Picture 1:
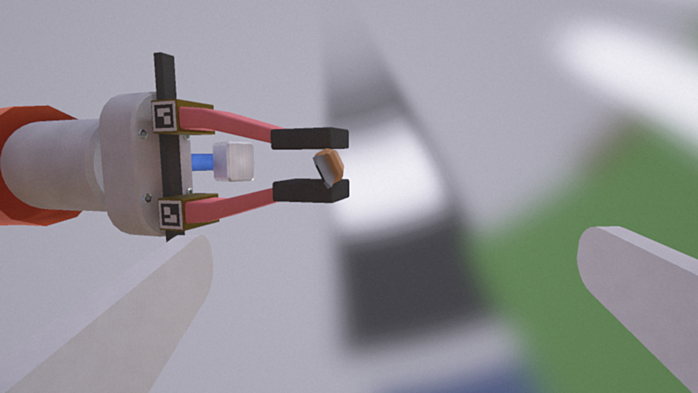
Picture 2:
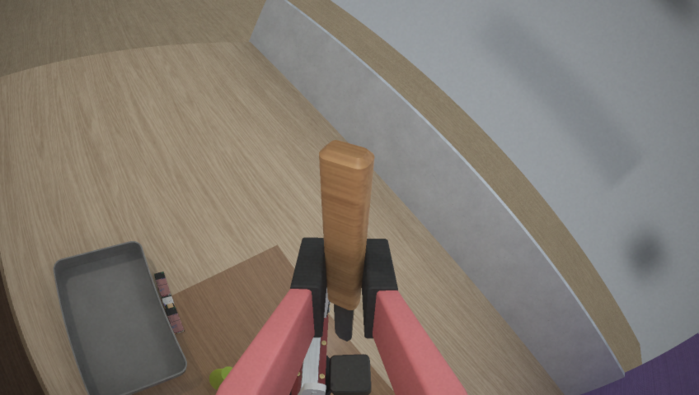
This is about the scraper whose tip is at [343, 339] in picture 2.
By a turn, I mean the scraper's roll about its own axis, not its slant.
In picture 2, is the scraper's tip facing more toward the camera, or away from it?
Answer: Away
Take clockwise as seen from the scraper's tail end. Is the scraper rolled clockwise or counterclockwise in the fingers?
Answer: Clockwise
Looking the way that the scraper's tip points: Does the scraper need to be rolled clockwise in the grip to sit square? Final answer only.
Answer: No
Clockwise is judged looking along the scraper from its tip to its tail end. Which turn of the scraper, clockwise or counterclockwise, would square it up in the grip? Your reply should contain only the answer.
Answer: Clockwise
